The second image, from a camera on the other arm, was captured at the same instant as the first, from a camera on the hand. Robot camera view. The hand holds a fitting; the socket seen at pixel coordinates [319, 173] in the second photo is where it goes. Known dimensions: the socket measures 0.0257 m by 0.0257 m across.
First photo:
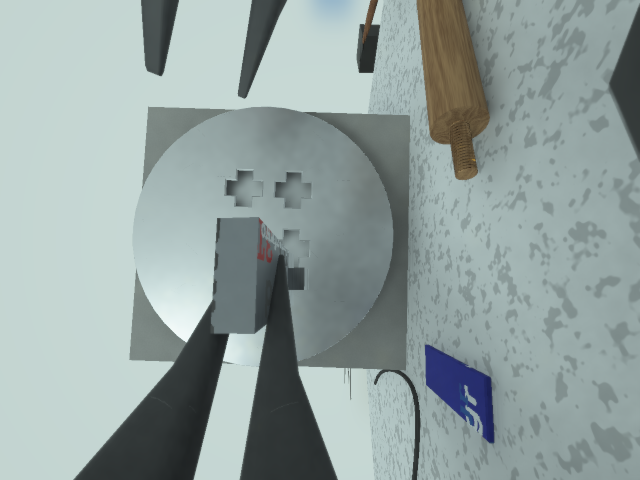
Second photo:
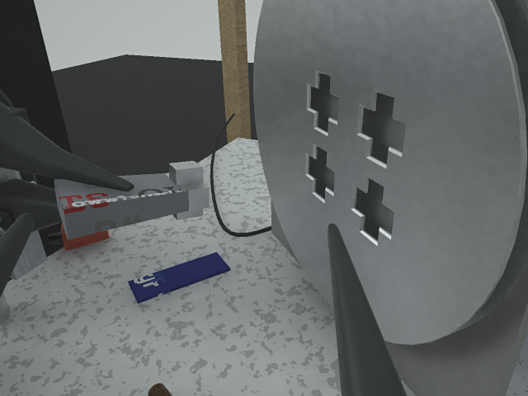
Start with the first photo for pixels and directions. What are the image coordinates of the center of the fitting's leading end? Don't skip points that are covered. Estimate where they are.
[284, 279]
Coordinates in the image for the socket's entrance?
[290, 248]
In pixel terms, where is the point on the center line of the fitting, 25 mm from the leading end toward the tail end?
[270, 278]
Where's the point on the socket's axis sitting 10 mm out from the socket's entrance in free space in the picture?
[289, 247]
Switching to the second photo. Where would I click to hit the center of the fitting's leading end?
[199, 188]
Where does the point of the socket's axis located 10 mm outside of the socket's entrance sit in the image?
[301, 177]
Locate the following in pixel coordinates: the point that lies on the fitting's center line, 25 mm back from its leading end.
[148, 195]
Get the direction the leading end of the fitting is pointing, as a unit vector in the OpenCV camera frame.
[0.87, -0.14, 0.48]
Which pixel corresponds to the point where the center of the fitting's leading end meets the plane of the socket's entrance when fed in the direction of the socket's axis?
[301, 166]
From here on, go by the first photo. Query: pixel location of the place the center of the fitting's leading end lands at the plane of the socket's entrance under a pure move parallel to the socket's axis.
[294, 273]
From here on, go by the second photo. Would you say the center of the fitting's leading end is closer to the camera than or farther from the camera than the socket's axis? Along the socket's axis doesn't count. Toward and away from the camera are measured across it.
Farther
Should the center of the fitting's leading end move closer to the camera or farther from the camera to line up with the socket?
Closer
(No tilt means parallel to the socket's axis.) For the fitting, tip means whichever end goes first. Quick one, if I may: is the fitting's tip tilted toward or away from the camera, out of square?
Away
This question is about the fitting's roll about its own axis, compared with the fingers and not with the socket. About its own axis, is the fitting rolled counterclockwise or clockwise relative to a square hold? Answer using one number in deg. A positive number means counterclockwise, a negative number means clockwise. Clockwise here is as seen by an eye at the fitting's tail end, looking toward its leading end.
2
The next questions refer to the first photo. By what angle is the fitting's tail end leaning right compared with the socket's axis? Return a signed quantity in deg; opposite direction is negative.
-7
